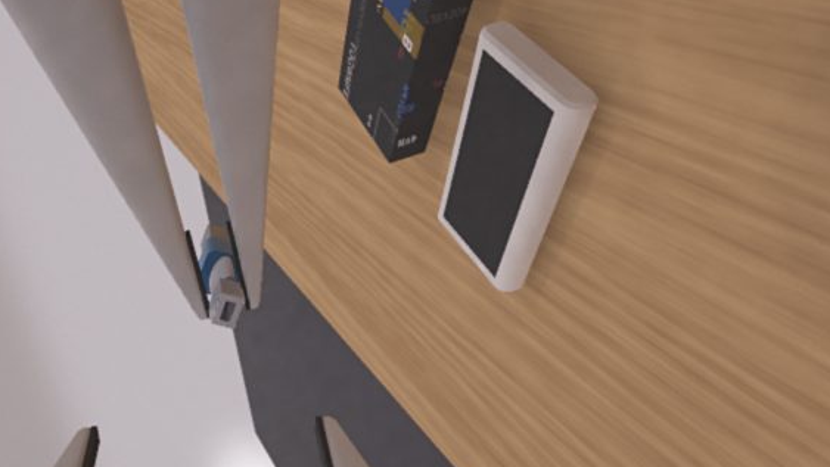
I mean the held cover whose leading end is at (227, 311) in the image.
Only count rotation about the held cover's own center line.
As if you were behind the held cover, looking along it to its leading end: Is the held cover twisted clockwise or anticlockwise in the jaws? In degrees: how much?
anticlockwise, 31 degrees

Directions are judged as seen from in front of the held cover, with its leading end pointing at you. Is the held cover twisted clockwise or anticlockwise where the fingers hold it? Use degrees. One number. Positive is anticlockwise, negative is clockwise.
-31

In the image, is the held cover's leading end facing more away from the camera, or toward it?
toward
